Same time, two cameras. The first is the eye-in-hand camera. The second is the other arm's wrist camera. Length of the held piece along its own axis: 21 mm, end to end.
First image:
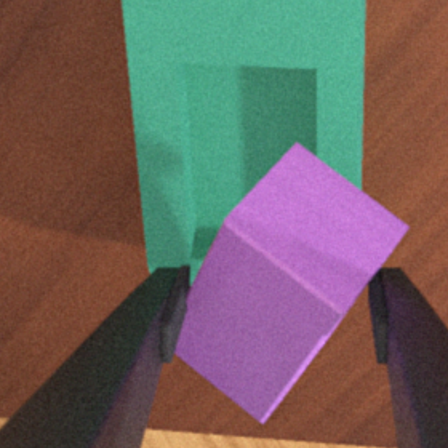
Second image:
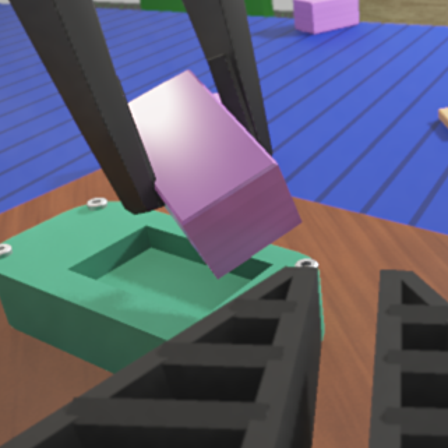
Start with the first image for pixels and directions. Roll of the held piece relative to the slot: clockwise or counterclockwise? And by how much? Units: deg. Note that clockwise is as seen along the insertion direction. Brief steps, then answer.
Across its leading end, its midline runs from (264, 210) to (362, 285)
Matched to the slot, that would run from (261, 227) to (366, 269)
So it's rolled about 25° clockwise
Answer: Clockwise, 25 deg

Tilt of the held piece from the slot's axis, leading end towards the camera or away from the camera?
Towards

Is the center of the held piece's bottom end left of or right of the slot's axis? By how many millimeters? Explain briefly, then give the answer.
Leading end at (312, 247), slot at (249, 169)
Gap along the axis ≈ 13.5 mm
Pushed straight in, it lands at (320, 202)
Its miss has a component of 75.4 px right
Scale that way ≈ 5.56 px/mm
Offset = 75.4 / 5.56 = 13.6 mm
Answer: Right, 13.6 mm

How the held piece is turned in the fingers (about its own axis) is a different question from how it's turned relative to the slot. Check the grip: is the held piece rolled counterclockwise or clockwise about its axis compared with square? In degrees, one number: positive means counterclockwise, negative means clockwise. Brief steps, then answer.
Across its leading end, its midline runs from (264, 210) to (362, 285)
Square in the fingers, that would run from (261, 225) to (366, 271)
So it's rolled about 22° clockwise
Answer: -22

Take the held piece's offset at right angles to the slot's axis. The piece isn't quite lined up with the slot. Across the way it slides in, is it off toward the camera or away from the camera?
away

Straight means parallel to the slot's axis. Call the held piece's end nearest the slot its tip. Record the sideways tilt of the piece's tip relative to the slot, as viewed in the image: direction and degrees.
Right, 24°

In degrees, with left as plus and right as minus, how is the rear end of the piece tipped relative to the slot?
+24°

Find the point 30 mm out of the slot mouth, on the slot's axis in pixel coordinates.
(222, 276)

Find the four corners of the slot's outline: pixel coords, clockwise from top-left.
(175, 62), (316, 69), (317, 267), (190, 259)

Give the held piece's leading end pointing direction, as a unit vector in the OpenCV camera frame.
[0.53, -0.54, 0.66]

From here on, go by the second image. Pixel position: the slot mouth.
(170, 266)

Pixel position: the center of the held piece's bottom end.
(219, 199)

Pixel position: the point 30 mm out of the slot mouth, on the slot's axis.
(145, 148)

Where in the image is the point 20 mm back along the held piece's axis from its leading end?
(187, 142)

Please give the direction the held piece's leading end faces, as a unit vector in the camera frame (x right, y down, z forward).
[0.13, 0.60, 0.79]

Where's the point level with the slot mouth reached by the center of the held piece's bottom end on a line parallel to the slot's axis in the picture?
(226, 248)
